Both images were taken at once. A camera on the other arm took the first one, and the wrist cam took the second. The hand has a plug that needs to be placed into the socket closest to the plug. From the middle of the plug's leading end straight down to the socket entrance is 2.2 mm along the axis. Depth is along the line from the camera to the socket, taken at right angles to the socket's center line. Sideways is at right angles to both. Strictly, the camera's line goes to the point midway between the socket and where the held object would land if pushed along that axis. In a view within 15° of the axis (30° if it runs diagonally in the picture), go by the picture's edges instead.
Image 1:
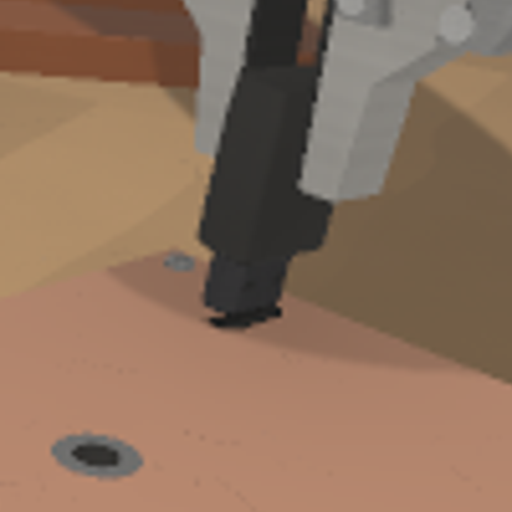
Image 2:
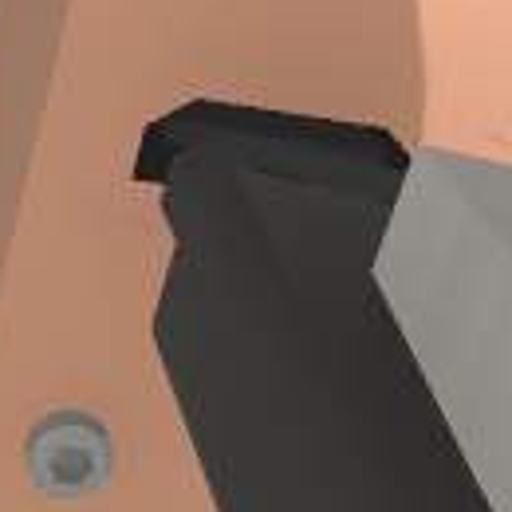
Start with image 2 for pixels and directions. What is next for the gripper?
Tilt the plug's tail end 4 deg away from the camera, pivoting on its leading end. Roll it 3 deg counterclockwise, as seen from its tail end. Shift the plug 0.7 mm towards the camera. Then slide it straight in.
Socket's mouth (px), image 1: (247, 316)
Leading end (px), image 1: (244, 302)
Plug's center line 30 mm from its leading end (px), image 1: (295, 103)
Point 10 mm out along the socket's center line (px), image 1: (258, 251)
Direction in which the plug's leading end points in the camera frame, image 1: [-0.14, 0.91, 0.39]
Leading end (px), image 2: (305, 191)
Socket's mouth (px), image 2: (280, 157)
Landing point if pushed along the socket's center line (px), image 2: (291, 165)
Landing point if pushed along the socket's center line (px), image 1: (242, 317)
